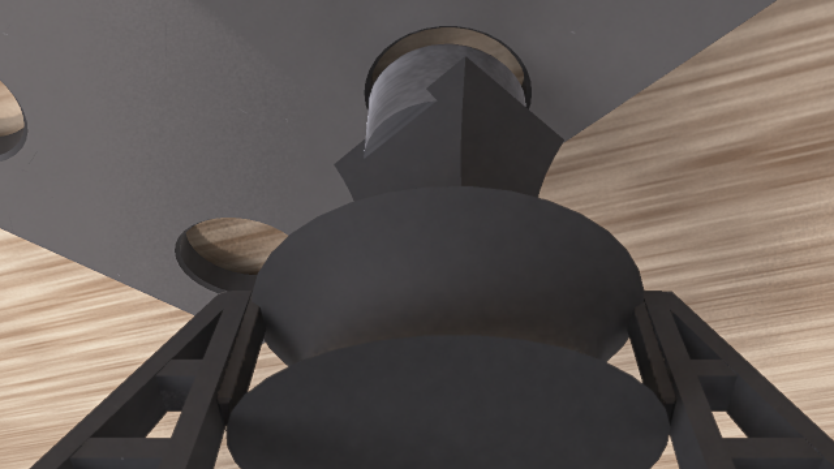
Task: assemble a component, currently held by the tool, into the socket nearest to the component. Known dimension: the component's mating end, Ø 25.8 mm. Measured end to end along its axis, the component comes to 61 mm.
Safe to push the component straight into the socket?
Yes. It's lined up and straight, so slide it straight in.
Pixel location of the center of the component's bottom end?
x=447, y=106
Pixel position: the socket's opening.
x=448, y=98
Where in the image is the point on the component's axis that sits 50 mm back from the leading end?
x=446, y=368
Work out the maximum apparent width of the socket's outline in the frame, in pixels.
157 px
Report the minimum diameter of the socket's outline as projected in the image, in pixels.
124 px
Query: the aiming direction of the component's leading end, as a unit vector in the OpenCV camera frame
[0.00, -0.79, 0.61]
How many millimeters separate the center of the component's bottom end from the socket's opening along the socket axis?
2 mm
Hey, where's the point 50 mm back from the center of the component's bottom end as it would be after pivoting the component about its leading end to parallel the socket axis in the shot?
x=447, y=368
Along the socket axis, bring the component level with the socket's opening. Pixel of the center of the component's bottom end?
x=447, y=98
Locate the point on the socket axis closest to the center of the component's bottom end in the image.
x=448, y=106
